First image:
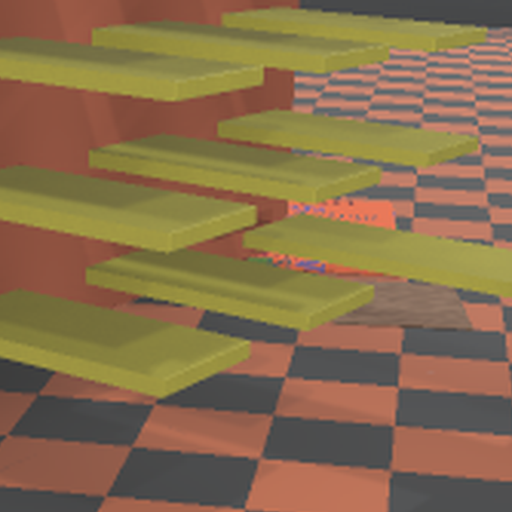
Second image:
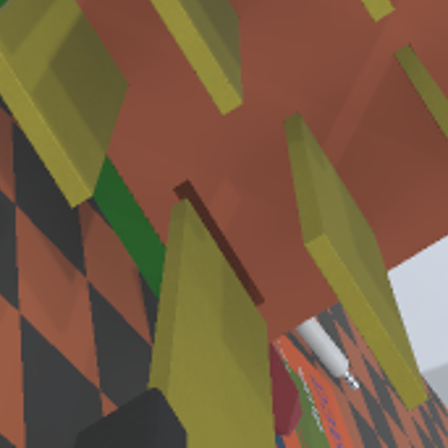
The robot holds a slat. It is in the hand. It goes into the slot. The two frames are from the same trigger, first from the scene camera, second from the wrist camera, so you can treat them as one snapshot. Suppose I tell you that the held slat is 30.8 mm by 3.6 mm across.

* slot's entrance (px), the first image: (243, 224)
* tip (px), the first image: (272, 229)
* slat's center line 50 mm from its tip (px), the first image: (446, 261)
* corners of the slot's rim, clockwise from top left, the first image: (212, 227), (273, 207), (272, 221), (212, 242)
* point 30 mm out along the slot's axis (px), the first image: (343, 242)
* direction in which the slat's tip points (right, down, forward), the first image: [-0.85, -0.15, 0.51]
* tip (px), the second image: (219, 264)
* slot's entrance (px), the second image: (219, 245)
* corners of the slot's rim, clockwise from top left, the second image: (172, 188), (188, 178), (265, 301), (249, 311)
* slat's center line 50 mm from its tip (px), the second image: (216, 416)
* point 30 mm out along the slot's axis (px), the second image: (217, 318)
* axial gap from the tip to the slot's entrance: 8.9 mm
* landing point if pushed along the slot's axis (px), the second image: (219, 245)
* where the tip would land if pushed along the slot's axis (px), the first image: (243, 224)
